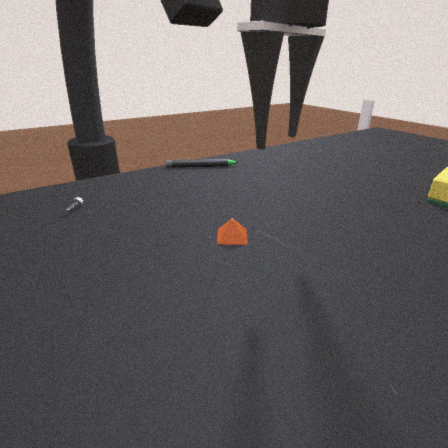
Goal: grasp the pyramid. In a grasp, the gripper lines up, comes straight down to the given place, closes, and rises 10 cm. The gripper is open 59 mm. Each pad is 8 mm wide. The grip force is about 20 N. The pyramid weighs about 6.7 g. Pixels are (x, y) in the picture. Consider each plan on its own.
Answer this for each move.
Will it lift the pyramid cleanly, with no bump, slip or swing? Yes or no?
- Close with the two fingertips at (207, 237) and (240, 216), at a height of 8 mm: No
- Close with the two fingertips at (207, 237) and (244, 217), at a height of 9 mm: No
